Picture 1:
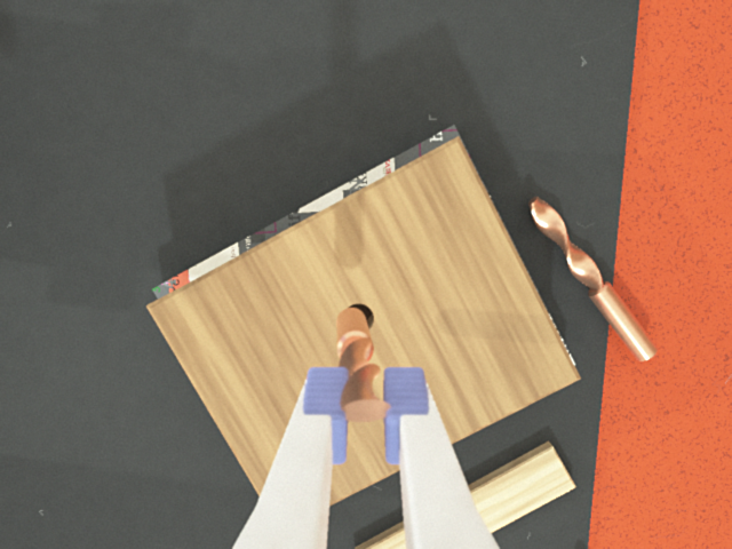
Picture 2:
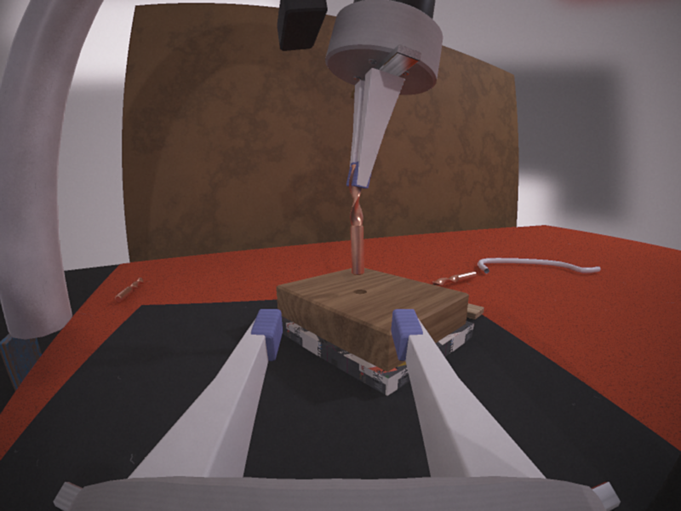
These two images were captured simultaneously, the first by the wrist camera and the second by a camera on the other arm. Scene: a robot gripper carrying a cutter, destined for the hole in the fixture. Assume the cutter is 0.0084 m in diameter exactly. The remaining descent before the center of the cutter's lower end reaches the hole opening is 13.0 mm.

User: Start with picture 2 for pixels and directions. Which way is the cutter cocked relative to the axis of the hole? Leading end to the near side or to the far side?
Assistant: Near side

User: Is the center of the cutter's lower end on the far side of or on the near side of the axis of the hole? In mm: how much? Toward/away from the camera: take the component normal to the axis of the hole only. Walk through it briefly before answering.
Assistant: Leading end at (358, 274), hole at (359, 291)
Gap along the axis ≈ 13.0 mm
Pushed straight in, it lands at (358, 292)
Its miss has a component of 1.1 px to the near side
Scale that way ≈ 0.48 px/mm
Offset = 1.1 / 0.48 = 2.3 mm
Final answer: 2.3 mm to the near side

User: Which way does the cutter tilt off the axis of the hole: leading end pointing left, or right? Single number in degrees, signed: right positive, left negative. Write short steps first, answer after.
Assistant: Leading end at (358, 274)
50 mm back along its center line: (355, 196)
If it were straight, that would be at (357, 196)
The difference has a component of 2.0 px left
At about 1.59 px/mm, that's 2.0 / 1.59 = 1.3 mm
Its rear end leans asin(1.3 / 50) = 1° that way, so its leading end points right
Final answer: 1

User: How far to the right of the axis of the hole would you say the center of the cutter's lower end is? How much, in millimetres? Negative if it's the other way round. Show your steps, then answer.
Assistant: Leading end at (358, 274), hole at (359, 291)
Gap along the axis ≈ 13.0 mm
Pushed straight in, it lands at (358, 292)
Its miss has a component of 1.9 px left
Scale that way ≈ 1.5 px/mm
Offset = 1.9 / 1.5 = 1.3 mm
Final answer: -1.3
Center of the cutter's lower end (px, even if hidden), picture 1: (351, 321)
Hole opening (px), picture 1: (358, 318)
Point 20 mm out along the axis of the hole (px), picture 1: (357, 334)
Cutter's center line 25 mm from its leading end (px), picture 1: (354, 342)
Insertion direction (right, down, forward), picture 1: [0.00, -0.13, 0.99]
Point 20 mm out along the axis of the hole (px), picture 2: (360, 262)
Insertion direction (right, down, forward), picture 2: [0.01, 0.98, 0.21]
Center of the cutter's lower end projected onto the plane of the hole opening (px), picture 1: (352, 312)

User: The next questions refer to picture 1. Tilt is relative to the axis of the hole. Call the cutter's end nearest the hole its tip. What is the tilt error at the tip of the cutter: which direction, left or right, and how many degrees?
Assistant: Left, 3°

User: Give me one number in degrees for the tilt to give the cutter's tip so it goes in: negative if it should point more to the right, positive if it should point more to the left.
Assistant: -3°
